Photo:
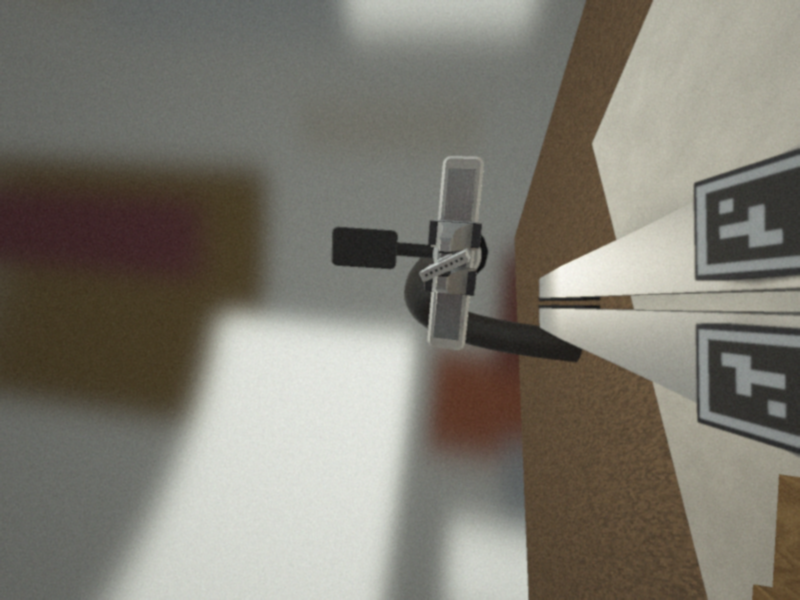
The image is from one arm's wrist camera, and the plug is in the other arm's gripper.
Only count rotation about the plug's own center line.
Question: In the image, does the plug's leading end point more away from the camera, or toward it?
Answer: toward

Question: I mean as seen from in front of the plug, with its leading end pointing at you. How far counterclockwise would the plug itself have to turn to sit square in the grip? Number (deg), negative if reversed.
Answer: -30

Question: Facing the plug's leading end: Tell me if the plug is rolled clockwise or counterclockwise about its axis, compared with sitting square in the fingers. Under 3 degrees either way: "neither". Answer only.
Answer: counterclockwise

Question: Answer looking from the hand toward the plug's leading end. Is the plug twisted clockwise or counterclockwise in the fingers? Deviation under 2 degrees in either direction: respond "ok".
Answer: clockwise
